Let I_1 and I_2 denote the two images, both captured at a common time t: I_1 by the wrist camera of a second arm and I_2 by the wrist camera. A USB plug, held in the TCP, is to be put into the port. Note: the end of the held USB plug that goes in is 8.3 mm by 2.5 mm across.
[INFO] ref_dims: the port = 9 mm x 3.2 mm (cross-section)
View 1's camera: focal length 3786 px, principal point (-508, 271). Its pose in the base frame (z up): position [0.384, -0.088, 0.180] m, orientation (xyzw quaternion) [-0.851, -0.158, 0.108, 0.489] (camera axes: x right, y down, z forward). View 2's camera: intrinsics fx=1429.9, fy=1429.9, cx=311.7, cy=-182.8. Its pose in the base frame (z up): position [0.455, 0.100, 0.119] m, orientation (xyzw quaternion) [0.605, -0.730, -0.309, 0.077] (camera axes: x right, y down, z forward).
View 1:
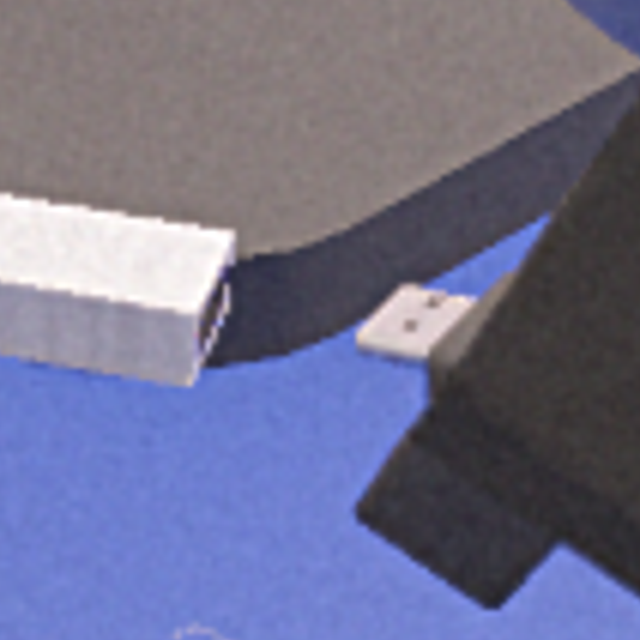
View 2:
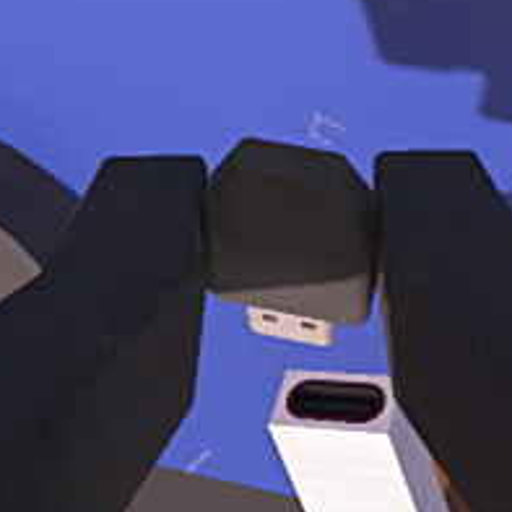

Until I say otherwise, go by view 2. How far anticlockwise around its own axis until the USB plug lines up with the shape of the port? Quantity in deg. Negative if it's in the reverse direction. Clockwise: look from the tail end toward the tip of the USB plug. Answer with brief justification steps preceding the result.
Across its tip, its midline runs from (250, 319) to (335, 336)
Matched to the port, that would run from (250, 318) to (335, 338)
So it's rolled about 2° anticlockwise
Final answer: -2
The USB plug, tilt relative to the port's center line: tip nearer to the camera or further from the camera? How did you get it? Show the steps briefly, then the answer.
Tip at (292, 328)
20 mm back along its center line: (290, 205)
If it were straight, that would be at (232, 175)
The difference has a component of 42.0 px nearer to the camera
At about 8.07 px/mm, that's 42.0 / 8.07 = 5.2 mm
Its tail end leans asin(5.2 / 20) = 15° that way, so its tip points further from the camera
Final answer: further
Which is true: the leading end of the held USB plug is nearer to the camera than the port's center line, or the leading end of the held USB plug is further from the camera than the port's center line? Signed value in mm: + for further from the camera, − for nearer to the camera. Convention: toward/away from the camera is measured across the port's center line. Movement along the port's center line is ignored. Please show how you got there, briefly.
View 2: tip at (292, 328), port at (335, 401)
View 1: tip at (381, 320), port at (212, 309)
Let g be the gap along the axis, d the offset away from view 2's camera, and s the offset to the right in view 2
s ≈ -1.2 mm
In view 2 it looks 7.3 mm out along the axis: 0.64 g + 0.77 d = 7.3
In view 1 it looks 12.0 mm out along the axis: 0.99 g + 0.14 d - 0.07 s = 12.0
Solving: g = 12.1 mm, d = -0.6 mm
Final answer: -0.6
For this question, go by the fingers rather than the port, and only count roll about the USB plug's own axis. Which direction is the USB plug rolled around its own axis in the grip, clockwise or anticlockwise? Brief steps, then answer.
Across its tip, its midline runs from (250, 319) to (335, 336)
Square in the fingers, that would run from (249, 329) to (336, 327)
So it's rolled about 13° clockwise
Final answer: clockwise
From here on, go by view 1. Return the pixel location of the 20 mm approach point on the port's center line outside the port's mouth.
(489, 356)
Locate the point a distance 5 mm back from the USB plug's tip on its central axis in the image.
(444, 334)
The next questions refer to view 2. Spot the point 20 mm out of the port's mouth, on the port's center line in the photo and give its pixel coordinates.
(280, 261)
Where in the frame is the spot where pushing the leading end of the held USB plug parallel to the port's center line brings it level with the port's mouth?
(325, 410)
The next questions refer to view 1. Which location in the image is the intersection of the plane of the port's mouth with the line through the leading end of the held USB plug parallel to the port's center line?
(215, 292)
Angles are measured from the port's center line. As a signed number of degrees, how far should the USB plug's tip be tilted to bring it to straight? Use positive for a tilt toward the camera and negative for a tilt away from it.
+18°
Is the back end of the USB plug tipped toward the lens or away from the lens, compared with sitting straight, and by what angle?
Toward the lens, 18°
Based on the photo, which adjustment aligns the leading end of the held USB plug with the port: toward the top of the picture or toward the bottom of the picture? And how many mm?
down, 1.3 mm
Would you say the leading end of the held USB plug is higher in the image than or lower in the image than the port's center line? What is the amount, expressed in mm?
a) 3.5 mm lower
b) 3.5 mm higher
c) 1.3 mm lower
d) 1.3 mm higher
d
